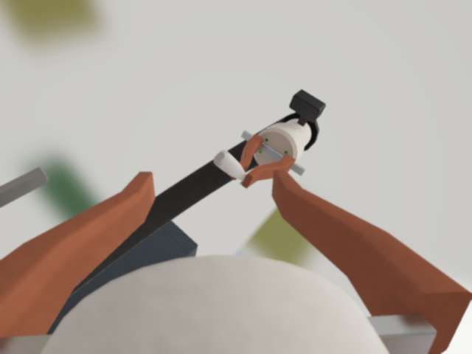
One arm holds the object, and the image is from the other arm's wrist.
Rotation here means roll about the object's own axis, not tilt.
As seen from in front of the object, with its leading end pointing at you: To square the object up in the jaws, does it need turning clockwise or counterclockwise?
counterclockwise
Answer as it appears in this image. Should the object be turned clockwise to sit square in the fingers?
no
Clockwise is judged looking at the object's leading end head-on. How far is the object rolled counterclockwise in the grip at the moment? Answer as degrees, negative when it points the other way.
-13
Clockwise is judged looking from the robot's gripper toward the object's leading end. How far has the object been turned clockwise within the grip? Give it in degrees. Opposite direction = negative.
-13
